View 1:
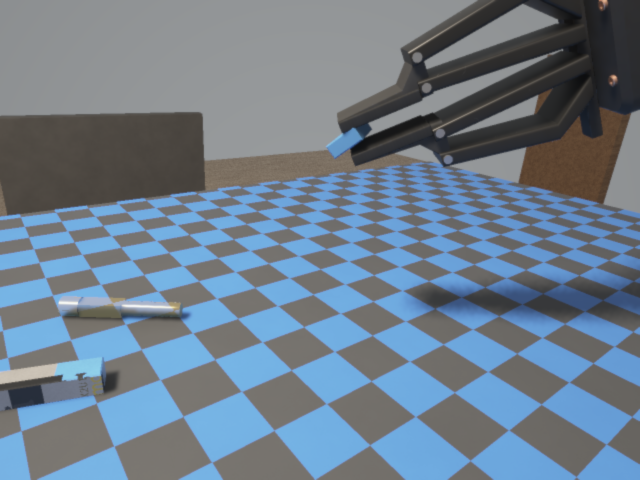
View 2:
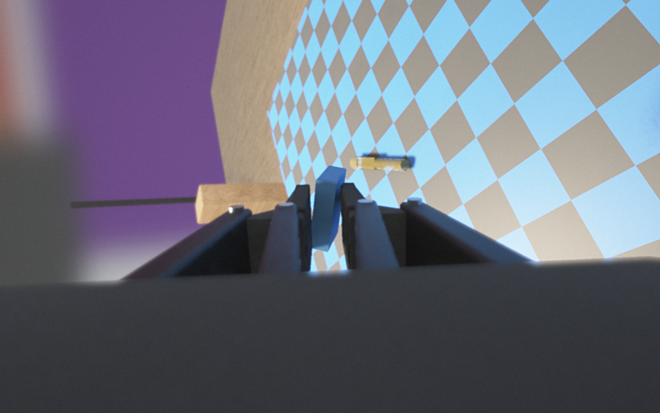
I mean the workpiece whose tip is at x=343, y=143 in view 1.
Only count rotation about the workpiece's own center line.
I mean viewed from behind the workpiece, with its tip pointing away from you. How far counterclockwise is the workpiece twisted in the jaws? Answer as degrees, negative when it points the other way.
-16
